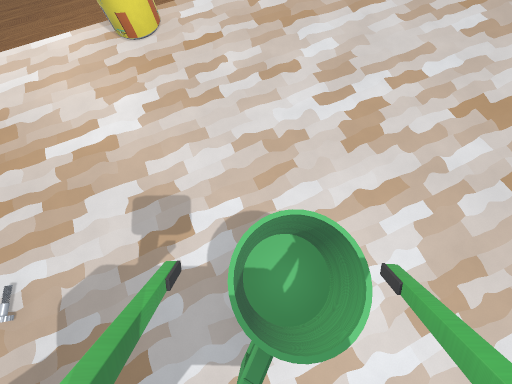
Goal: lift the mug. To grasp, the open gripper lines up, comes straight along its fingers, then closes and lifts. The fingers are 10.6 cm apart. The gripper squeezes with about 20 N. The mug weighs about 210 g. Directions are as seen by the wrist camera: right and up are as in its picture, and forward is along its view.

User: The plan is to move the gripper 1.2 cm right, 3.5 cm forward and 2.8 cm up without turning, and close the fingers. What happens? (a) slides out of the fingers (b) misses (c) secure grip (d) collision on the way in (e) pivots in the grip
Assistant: a
